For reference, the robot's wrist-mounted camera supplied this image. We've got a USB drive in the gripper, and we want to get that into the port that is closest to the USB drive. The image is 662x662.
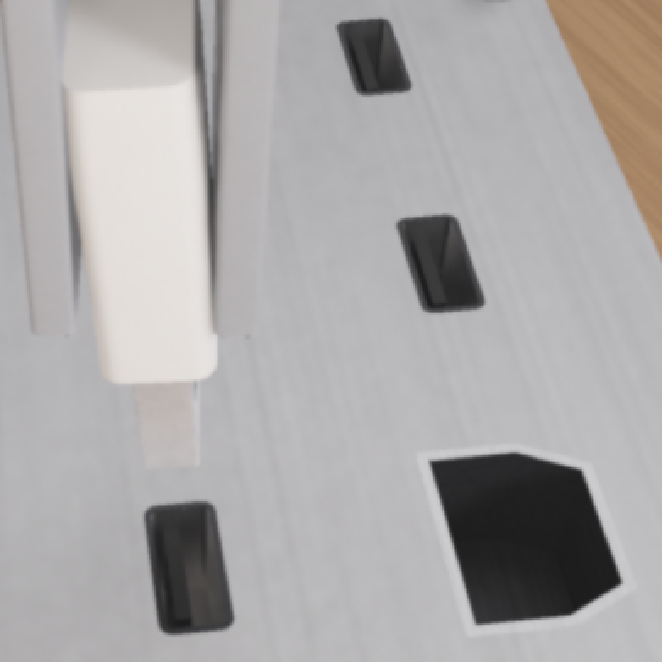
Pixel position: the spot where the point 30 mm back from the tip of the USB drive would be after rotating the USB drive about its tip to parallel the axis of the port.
(167, 100)

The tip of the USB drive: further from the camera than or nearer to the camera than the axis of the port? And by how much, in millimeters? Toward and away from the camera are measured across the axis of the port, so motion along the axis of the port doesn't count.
Further, 6.5 mm

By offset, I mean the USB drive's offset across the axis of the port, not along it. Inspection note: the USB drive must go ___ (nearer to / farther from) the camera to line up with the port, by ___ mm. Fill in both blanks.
Nearer to, 6.5 mm

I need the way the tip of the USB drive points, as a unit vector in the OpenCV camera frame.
[0.09, 0.59, 0.80]

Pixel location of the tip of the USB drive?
(172, 413)

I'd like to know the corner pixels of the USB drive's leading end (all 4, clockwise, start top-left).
(145, 361), (199, 359), (199, 468), (142, 470)

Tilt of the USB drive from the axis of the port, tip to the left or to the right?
Right

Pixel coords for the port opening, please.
(187, 566)

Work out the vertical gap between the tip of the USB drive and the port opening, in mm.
12.0 mm

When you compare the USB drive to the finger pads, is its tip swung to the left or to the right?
Right

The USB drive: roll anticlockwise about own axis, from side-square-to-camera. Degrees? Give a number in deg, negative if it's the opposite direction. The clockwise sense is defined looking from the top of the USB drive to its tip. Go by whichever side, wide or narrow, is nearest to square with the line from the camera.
-5

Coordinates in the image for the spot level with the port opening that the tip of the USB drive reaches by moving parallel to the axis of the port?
(173, 507)

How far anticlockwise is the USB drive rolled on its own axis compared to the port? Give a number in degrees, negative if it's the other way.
-7

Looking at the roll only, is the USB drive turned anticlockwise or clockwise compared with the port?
Clockwise
